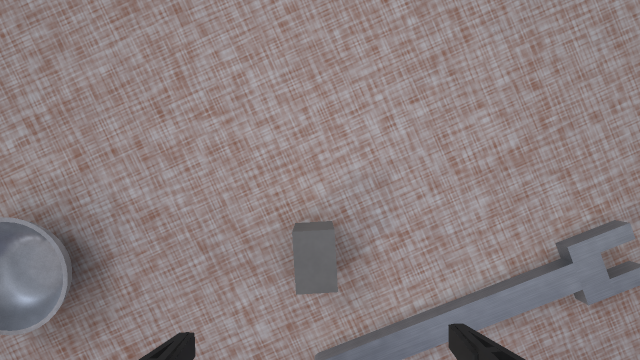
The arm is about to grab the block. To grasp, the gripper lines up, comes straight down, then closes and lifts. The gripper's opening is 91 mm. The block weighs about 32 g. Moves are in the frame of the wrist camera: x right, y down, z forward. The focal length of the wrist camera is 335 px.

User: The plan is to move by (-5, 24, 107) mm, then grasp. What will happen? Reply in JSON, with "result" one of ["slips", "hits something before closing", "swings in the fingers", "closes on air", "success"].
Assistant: {"result": "closes on air"}

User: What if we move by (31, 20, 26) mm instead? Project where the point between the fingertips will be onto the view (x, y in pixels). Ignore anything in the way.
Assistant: (392, 356)

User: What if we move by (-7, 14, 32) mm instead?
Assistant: (307, 337)

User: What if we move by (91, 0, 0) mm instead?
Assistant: (575, 339)

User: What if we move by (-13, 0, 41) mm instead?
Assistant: (294, 299)

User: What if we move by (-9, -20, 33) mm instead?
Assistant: (301, 262)

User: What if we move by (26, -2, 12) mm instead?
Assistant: (386, 318)
